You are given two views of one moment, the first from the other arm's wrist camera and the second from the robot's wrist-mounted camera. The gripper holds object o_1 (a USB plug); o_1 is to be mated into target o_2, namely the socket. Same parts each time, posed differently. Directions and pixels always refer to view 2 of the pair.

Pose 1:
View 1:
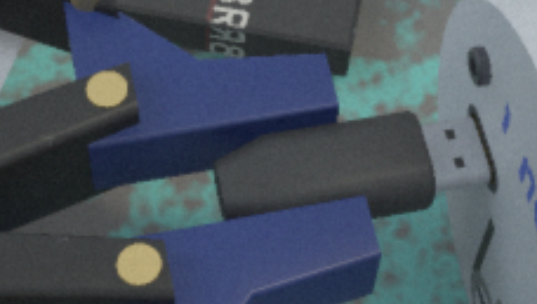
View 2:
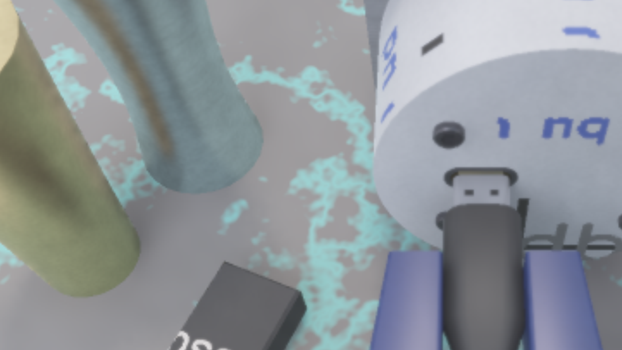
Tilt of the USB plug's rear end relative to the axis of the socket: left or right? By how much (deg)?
0°

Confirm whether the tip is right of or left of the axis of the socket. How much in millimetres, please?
0.0 mm

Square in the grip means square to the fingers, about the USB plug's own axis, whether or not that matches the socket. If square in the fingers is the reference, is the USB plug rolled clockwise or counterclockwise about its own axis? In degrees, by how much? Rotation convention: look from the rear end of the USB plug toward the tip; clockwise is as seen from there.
0°

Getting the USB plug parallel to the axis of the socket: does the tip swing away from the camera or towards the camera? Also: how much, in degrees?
0°

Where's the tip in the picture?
[481, 178]

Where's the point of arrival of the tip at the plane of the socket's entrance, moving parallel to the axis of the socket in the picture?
[481, 178]

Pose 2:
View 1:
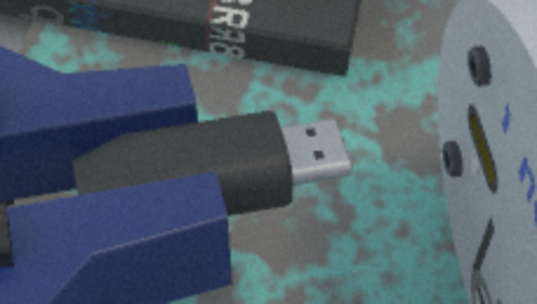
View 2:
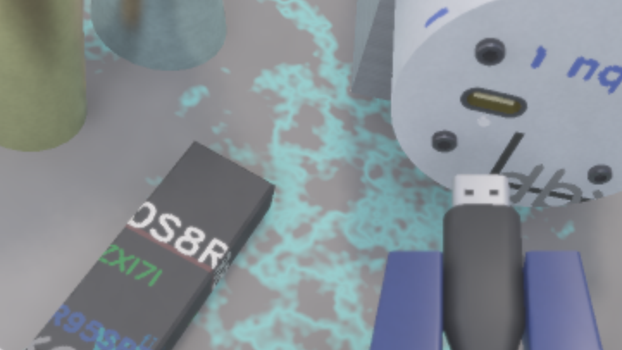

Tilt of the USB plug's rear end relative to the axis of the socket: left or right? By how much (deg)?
0°

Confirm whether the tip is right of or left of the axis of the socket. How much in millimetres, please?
left, 2.3 mm

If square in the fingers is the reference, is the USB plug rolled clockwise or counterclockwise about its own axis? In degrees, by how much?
clockwise, 2°

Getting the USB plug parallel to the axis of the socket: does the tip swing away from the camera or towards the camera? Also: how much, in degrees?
0°

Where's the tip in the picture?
[480, 178]

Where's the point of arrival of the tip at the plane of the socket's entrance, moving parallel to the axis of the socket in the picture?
[478, 95]

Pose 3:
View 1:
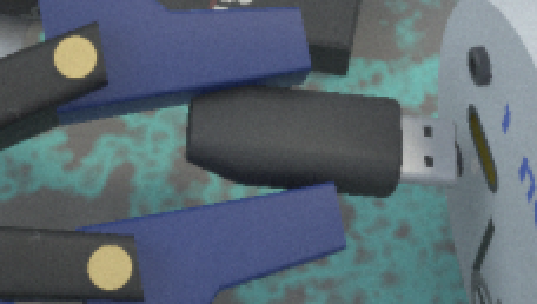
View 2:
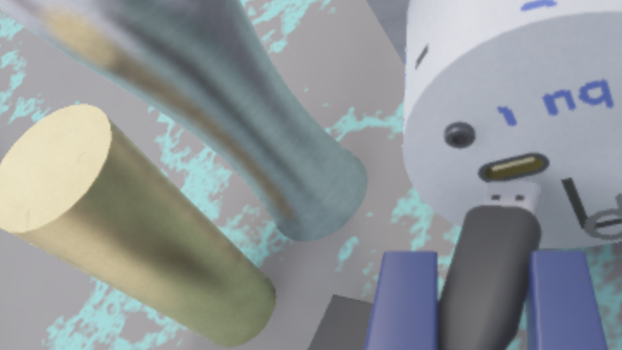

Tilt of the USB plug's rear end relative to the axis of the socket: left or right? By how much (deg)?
left, 14°

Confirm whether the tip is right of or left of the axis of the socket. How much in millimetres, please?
0.0 mm

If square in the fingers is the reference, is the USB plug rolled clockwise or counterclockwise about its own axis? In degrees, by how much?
counterclockwise, 15°

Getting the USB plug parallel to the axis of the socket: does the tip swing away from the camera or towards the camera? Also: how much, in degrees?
towards, 5°

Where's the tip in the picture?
[514, 186]

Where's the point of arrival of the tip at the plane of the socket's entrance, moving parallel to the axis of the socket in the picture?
[513, 168]

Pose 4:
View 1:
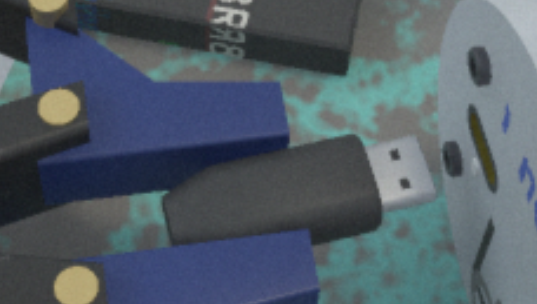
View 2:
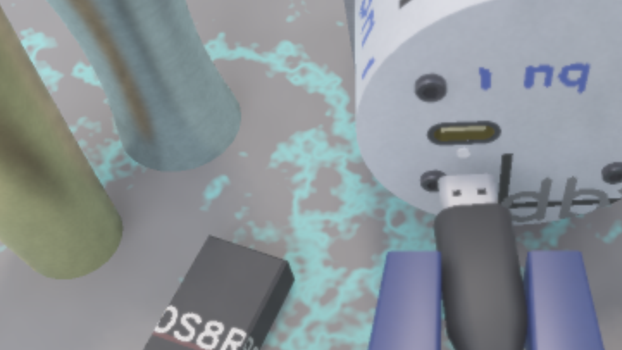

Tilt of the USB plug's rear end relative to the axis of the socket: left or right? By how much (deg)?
right, 3°

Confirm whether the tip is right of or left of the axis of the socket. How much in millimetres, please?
left, 0.2 mm

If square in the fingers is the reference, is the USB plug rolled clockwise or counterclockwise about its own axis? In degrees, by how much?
clockwise, 3°

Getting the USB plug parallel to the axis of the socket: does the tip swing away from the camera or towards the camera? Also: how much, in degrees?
0°

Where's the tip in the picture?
[465, 178]

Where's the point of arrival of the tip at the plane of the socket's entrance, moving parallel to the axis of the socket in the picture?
[463, 143]

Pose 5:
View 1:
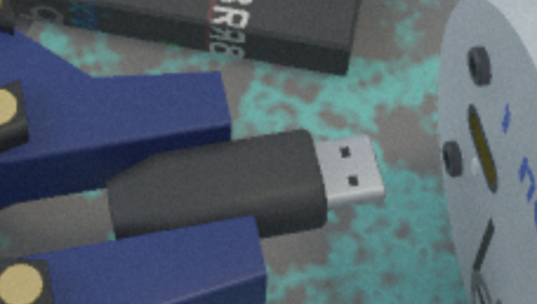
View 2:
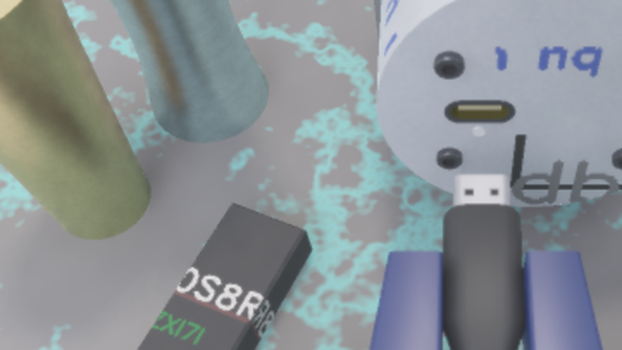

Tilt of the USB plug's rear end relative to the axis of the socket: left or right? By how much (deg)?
0°

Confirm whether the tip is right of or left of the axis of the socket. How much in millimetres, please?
0.0 mm

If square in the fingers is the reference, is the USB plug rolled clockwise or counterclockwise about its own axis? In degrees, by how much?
0°

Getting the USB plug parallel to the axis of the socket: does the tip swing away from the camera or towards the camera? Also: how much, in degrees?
0°

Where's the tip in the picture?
[481, 178]

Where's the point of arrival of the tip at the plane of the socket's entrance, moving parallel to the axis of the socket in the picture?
[479, 112]

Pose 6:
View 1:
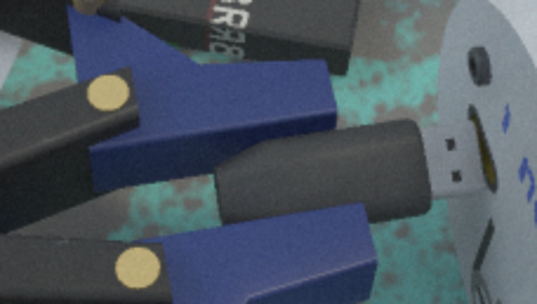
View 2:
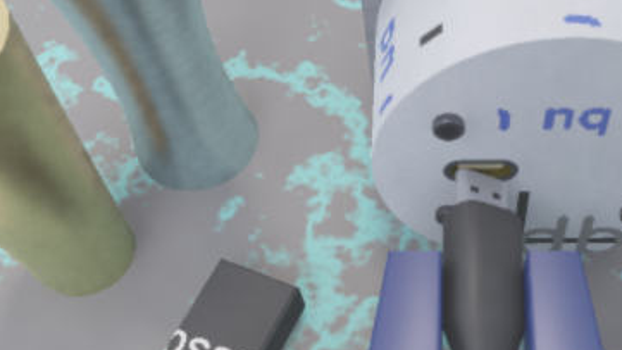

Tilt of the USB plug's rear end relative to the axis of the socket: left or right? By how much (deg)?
left, 1°

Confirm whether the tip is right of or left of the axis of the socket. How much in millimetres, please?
0.0 mm

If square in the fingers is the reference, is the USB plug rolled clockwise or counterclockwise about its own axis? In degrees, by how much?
clockwise, 28°

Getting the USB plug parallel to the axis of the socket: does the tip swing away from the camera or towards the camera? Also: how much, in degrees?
0°

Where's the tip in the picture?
[481, 178]

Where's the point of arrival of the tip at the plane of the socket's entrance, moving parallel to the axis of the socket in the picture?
[481, 177]
